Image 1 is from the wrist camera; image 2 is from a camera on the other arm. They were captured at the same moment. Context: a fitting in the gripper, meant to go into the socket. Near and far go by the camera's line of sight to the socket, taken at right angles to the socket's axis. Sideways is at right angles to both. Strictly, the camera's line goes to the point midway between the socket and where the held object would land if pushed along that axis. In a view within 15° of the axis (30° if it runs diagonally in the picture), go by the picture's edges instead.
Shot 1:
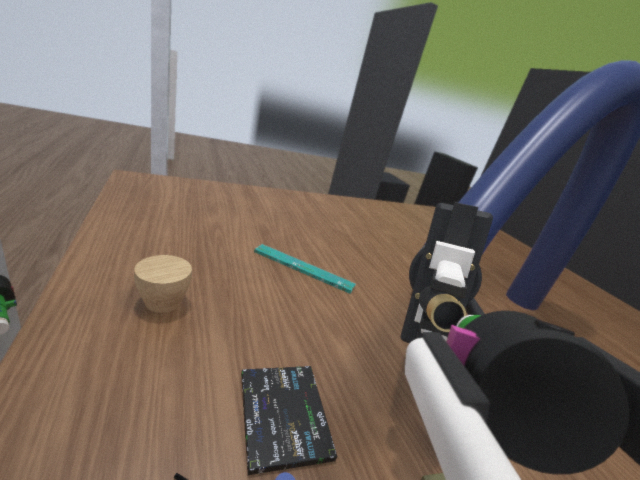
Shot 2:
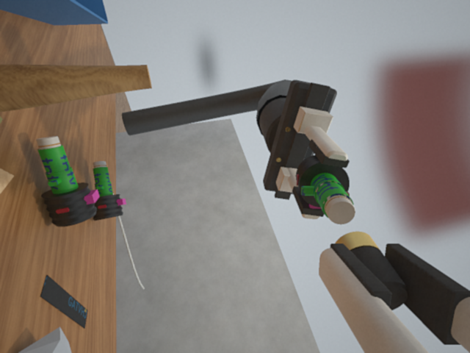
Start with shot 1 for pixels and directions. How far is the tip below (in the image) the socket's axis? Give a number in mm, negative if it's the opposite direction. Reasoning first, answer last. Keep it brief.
Tip at (472, 330), socket at (448, 315)
Gap along the axis ≈ 21.4 mm
Pushed straight in, it lands at (456, 313)
Its miss has a component of 2.2 px toward the top of the picture
Scale that way ≈ 1.78 px/mm
Offset = 2.2 / 1.78 = 1.2 mm
Final answer: -1.2

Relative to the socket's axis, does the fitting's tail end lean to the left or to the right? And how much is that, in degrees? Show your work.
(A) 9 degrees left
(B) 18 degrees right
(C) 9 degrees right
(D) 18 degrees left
Tip at (472, 330)
50 mm back along its center line: (512, 369)
If it were straight, that would be at (535, 396)
The difference has a component of 23.9 px to the left
At about 3.25 px/mm, that's 23.9 / 3.25 = 7.4 mm
Its tail end leans asin(7.4 / 50) = 9° that way, so its tip points to the right
Final answer: A

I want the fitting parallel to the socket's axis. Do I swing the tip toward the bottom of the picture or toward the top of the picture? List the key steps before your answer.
Tip at (472, 330)
50 mm back along its center line: (512, 369)
If it were straight, that would be at (535, 396)
The difference has a component of 24.1 px toward the top of the picture
At about 2.9 px/mm, that's 24.1 / 2.9 = 8.3 mm
Its tail end leans asin(8.3 / 50) = 10° that way, so its tip points toward the bottom of the picture
Final answer: Up

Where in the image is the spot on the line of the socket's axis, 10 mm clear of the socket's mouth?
(454, 322)

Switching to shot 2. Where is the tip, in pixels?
(341, 213)

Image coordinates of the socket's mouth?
(352, 246)

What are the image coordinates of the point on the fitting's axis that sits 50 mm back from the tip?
(323, 183)

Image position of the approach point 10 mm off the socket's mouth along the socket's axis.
(344, 232)

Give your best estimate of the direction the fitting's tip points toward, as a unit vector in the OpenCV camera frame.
[-0.13, 0.32, -0.94]

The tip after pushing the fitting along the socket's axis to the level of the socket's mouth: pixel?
(359, 240)
